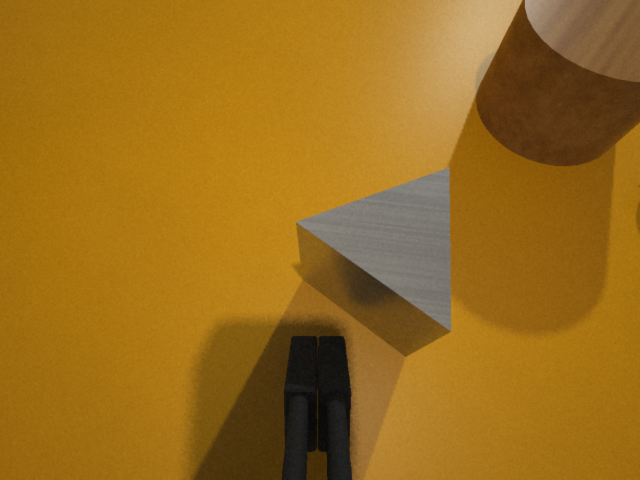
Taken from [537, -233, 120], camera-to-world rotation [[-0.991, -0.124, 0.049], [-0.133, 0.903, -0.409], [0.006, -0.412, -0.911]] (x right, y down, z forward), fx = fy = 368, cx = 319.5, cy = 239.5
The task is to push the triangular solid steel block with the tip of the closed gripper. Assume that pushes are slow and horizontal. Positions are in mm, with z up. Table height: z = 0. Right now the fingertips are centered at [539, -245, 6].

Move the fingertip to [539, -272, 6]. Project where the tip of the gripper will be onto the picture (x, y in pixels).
[328, 275]

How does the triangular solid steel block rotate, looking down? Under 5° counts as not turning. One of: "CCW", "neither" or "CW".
CW

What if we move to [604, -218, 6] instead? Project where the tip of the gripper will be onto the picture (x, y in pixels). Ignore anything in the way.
[69, 430]

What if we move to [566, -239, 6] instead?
[224, 368]
